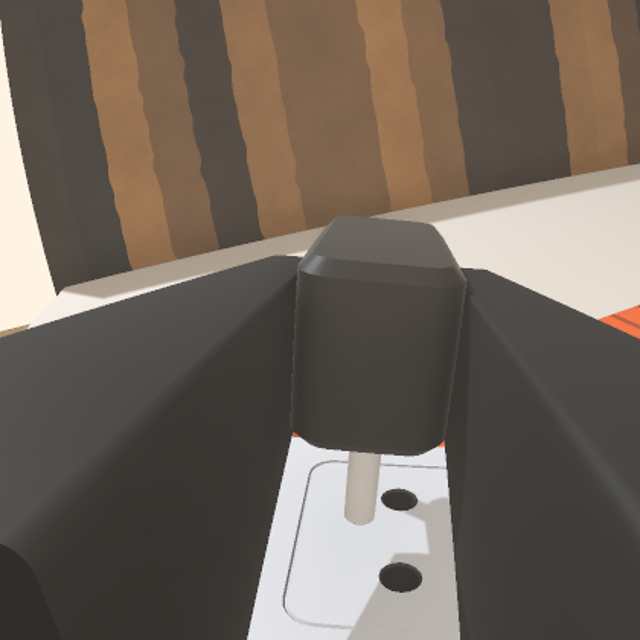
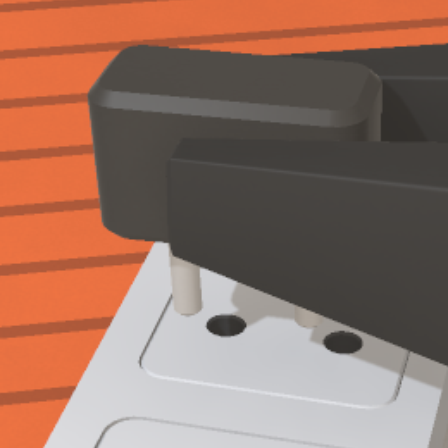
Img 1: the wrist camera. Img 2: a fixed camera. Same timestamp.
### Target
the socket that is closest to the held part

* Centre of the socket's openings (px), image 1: x=399, y=535
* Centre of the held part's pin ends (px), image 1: x=361, y=482
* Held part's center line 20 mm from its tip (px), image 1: x=372, y=367
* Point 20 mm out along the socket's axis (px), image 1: x=411, y=430
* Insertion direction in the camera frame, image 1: [-0.07, 0.96, 0.28]
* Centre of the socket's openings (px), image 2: x=284, y=333
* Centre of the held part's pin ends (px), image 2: x=248, y=316
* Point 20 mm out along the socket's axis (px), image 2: x=286, y=225
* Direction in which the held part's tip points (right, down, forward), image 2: [-0.02, 0.79, 0.62]
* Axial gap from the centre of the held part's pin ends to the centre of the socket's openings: 7.0 mm
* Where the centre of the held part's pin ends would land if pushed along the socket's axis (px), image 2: x=248, y=353
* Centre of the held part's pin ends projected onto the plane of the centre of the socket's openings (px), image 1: x=359, y=516
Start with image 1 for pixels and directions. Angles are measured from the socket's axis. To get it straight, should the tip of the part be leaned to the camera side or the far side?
Lean it 3° to the far side.
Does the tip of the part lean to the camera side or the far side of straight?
It leans to the camera side, by 3°.
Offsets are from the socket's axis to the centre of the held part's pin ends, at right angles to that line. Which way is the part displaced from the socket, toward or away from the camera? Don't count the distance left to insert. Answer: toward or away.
away
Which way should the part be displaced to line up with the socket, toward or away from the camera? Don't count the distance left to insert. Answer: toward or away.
toward
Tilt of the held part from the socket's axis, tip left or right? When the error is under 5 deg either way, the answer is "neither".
neither
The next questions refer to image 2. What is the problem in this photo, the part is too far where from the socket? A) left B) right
A
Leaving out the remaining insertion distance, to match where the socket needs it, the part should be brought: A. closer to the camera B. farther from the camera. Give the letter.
B
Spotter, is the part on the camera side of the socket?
Yes
